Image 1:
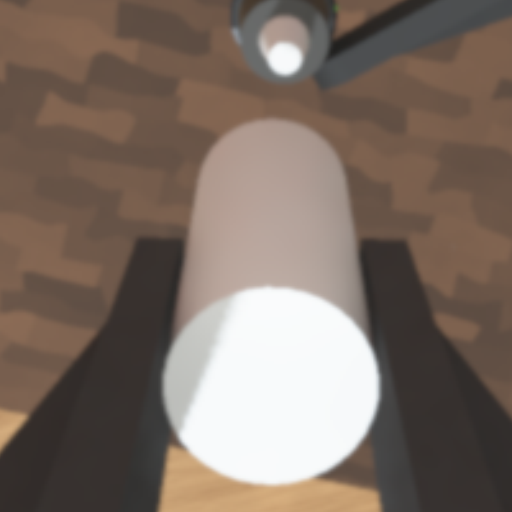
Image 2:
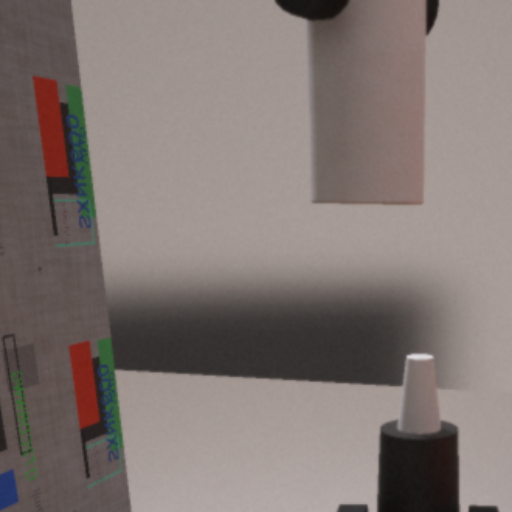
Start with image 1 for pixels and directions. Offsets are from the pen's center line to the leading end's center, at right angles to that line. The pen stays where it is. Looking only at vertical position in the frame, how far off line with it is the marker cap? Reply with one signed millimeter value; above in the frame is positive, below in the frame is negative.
-9.6 mm
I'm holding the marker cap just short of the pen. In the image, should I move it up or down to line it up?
up
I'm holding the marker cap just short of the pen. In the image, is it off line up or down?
down
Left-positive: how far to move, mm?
-1.5 mm
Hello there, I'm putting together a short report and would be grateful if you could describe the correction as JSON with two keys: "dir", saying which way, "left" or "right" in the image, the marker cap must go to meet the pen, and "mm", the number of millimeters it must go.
{"dir": "right", "mm": 1.5}
